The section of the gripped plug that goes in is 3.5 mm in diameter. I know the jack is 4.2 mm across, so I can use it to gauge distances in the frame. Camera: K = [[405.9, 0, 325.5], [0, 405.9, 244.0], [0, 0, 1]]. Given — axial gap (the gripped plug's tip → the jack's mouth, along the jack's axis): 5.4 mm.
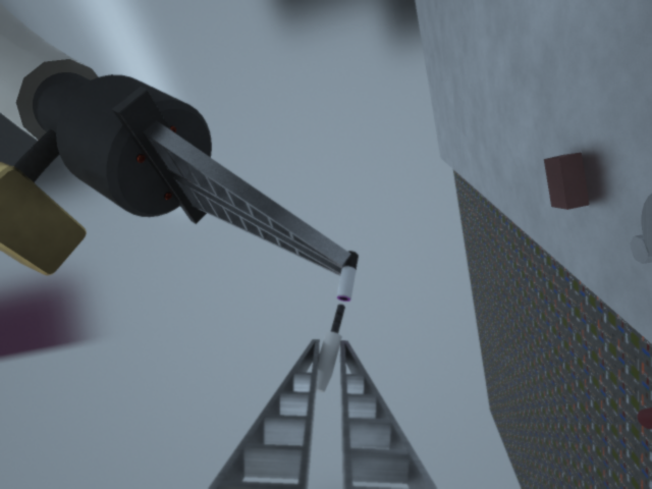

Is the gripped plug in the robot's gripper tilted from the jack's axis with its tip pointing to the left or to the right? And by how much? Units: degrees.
4 degrees right

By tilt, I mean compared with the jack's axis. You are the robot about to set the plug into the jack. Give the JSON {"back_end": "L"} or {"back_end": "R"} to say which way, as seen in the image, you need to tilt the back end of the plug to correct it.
{"back_end": "R"}

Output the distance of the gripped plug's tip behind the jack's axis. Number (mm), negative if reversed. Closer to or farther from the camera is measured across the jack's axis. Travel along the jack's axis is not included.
-5.7

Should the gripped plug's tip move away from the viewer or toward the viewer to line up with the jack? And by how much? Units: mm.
5.7 mm away

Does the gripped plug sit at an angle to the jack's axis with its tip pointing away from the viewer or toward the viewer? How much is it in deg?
1 degree away

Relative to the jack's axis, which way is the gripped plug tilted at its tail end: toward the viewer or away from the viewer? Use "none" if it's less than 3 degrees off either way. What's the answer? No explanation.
none
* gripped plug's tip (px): (341,305)
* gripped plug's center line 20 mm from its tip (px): (330,348)
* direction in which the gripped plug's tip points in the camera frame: [0.26, -0.83, 0.48]
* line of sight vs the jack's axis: 68 degrees
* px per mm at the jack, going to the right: 2.2
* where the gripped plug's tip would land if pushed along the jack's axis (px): (343,293)
